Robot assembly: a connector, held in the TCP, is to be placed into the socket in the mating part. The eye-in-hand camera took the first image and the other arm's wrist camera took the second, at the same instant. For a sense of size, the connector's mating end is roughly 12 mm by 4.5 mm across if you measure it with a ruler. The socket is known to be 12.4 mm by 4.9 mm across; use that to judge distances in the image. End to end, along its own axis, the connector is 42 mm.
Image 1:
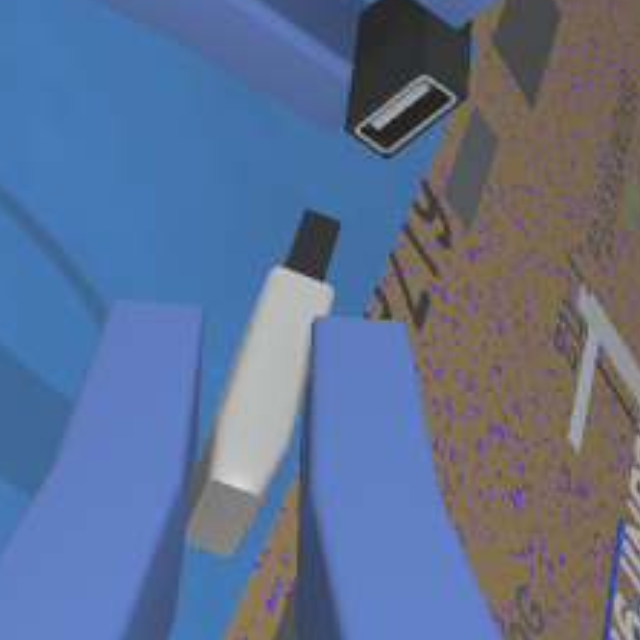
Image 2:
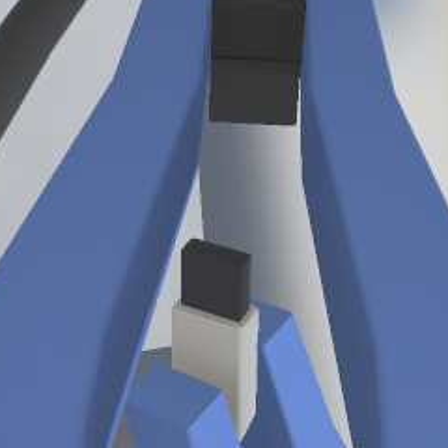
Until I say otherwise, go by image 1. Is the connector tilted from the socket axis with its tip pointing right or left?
right

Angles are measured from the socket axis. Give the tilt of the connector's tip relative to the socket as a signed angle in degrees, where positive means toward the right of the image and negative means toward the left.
+6°

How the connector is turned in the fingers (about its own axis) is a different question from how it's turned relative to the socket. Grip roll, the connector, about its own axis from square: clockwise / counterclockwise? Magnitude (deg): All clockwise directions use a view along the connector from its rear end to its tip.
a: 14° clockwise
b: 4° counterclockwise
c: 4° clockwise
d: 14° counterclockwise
a

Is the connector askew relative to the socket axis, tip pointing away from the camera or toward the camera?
away

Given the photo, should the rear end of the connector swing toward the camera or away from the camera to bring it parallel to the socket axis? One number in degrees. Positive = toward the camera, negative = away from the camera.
-7

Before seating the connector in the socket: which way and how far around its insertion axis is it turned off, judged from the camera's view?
counterclockwise 23°
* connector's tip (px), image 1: (308, 250)
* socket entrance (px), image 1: (404, 115)
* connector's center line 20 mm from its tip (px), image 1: (269, 367)
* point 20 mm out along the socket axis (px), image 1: (393, 229)
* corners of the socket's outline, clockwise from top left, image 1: (358, 130), (424, 77), (453, 98), (386, 150)
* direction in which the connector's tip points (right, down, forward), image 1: [0.23, -0.67, 0.70]
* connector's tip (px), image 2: (215, 251)
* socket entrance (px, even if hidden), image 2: (253, 110)
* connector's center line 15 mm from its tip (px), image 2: (215, 320)
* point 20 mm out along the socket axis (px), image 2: (248, 199)
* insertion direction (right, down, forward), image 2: [0.06, -0.87, -0.49]
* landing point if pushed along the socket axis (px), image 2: (220, 138)
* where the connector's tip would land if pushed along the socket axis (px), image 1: (329, 103)

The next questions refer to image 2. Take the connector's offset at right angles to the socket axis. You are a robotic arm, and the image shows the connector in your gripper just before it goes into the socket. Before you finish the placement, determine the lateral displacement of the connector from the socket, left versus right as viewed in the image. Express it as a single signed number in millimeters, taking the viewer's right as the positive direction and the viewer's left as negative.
-5 mm
